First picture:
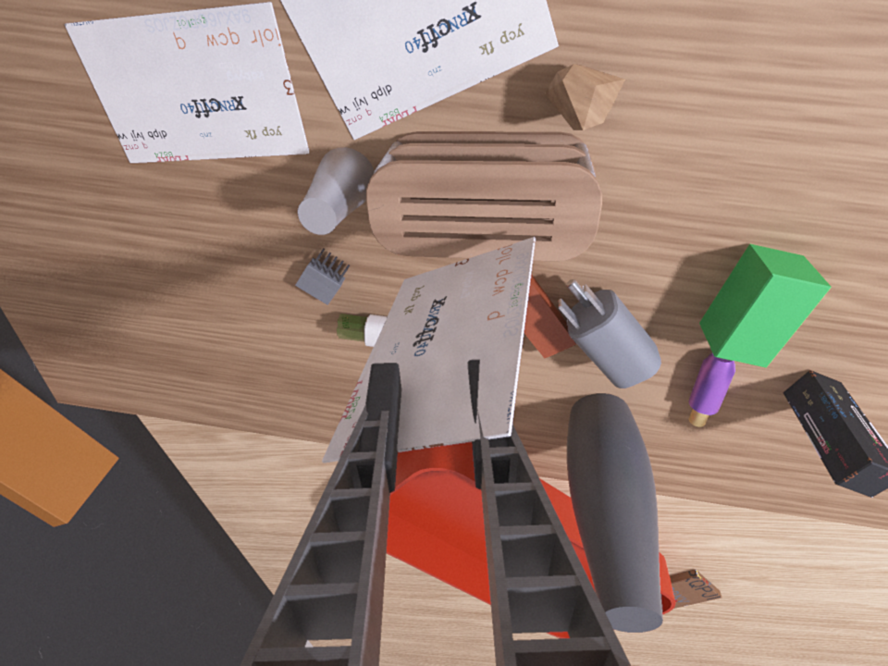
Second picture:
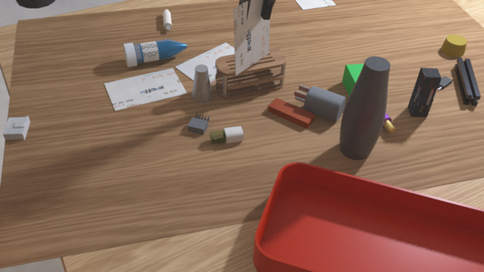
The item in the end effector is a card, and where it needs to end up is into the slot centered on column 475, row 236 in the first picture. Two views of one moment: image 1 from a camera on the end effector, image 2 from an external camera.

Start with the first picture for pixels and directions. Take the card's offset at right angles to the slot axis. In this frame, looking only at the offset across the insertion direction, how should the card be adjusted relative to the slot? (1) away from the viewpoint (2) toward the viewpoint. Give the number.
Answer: 2
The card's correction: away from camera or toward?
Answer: Toward the camera.
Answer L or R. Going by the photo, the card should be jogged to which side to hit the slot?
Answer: R
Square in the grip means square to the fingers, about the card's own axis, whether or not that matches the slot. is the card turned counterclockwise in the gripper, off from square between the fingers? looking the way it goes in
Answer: yes
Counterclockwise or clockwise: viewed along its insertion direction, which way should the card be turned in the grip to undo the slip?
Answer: It should be turned clockwise in the grip.
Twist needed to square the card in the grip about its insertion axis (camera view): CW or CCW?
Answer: CW
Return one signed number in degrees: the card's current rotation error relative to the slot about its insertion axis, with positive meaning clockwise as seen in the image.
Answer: -25
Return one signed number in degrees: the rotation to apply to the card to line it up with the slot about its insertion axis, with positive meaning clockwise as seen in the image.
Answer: 25
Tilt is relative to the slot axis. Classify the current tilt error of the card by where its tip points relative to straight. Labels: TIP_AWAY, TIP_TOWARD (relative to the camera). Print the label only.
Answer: TIP_TOWARD
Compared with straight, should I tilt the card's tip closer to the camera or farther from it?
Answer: Farther from the camera.
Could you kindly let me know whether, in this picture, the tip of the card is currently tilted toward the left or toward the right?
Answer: The tip is tilted toward the right.
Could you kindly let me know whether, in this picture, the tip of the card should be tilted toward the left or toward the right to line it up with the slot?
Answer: The tip should be tilted toward the left.
